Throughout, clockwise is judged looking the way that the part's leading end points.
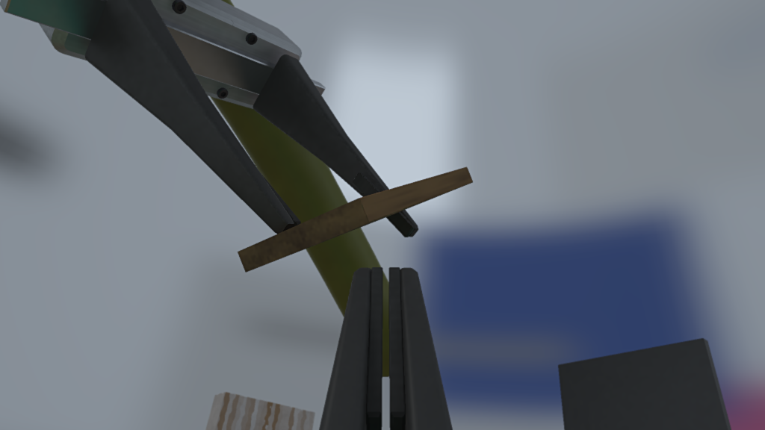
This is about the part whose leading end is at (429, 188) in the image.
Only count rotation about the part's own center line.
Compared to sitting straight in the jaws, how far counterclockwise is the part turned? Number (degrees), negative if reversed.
-14
